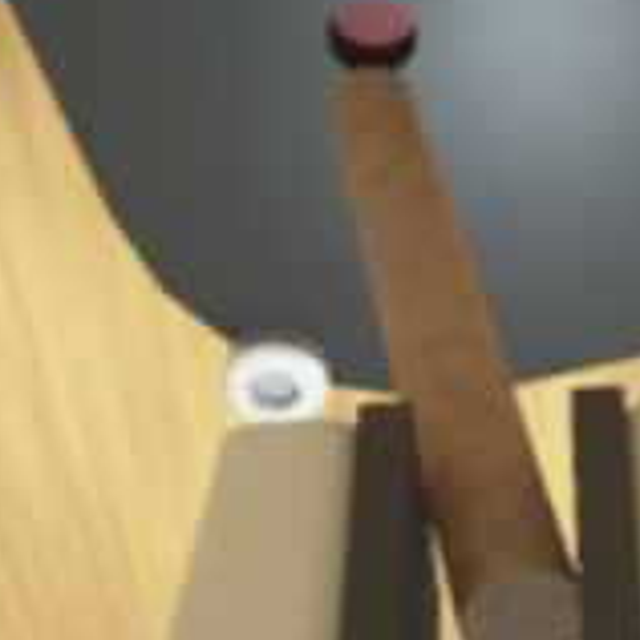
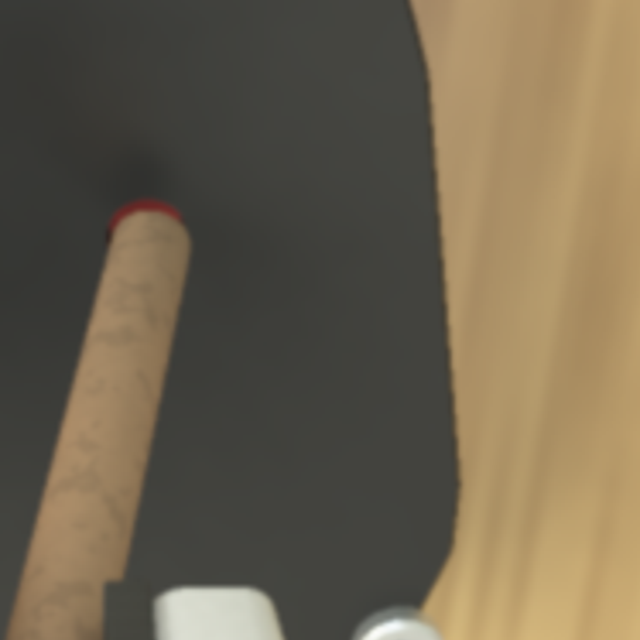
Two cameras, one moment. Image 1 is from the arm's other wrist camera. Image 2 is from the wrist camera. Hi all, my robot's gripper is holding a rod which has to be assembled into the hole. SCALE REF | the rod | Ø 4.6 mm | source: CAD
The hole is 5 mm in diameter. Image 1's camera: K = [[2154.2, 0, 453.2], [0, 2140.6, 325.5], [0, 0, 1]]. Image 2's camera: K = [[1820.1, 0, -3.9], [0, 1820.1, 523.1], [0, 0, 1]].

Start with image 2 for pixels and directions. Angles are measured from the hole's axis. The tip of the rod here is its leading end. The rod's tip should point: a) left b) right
a

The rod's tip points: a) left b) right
b

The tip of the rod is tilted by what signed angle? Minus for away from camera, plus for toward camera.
+3°

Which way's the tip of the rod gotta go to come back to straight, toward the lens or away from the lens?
Away

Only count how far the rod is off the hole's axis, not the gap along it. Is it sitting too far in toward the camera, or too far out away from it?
Too far in toward the camera

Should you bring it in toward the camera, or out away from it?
Out away from it

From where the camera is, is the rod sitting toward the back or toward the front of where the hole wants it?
front
